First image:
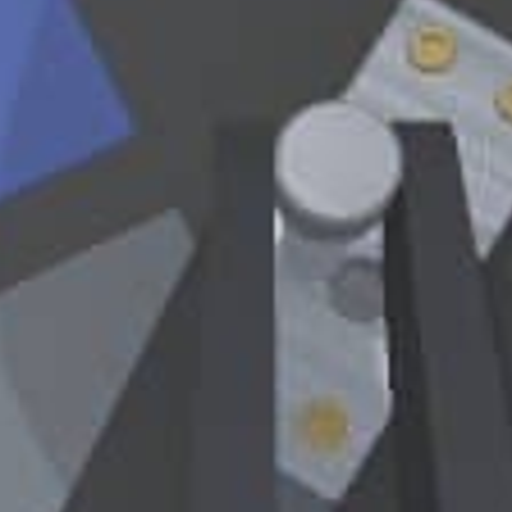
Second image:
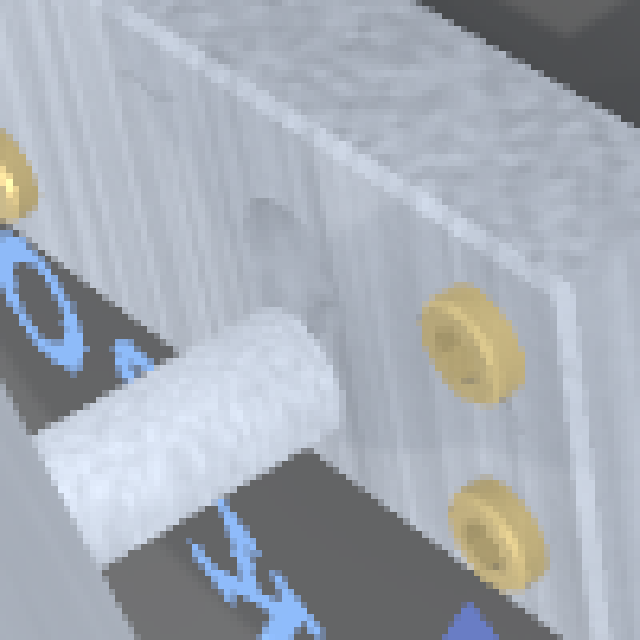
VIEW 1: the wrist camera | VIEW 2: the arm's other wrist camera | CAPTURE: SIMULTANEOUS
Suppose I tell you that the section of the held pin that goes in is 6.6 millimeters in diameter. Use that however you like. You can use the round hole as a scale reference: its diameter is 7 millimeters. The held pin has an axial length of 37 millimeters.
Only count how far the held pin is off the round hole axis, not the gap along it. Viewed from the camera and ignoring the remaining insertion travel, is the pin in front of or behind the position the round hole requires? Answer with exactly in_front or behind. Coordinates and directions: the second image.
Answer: behind
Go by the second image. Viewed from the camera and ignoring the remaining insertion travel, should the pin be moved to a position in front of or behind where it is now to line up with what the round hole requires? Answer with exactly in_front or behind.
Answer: in_front
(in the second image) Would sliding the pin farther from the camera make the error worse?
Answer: Yes
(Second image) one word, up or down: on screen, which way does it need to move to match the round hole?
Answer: up
